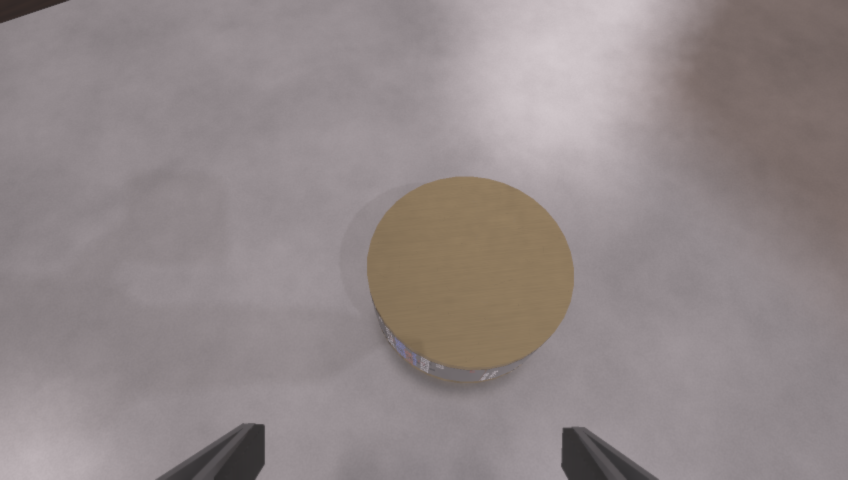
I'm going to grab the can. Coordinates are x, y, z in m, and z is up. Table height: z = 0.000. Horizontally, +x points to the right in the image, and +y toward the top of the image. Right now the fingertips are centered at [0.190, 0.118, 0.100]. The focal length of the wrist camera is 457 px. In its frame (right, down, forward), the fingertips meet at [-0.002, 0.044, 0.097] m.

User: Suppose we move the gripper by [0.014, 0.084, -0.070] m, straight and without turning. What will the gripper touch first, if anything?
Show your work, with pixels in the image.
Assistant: Path of the gripper's tip: [413, 445] to [450, 240]
Height above the table: 0.100 m to 0.030 m
After 0.099 m, a finger hits the can at [533, 262].
Answer: The can
